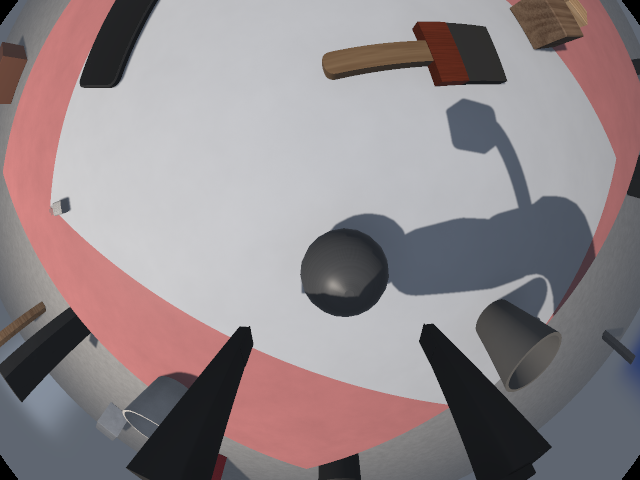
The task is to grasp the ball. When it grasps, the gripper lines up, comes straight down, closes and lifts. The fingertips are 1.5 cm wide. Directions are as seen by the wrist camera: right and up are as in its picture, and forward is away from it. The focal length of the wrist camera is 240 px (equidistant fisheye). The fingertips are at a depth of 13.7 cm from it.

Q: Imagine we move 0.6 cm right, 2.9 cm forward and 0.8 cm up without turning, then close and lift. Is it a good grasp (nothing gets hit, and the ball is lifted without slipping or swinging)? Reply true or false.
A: false

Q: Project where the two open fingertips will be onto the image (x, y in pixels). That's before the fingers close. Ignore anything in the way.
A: [269, 310] and [413, 308]

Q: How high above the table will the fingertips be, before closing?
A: 2.6 cm
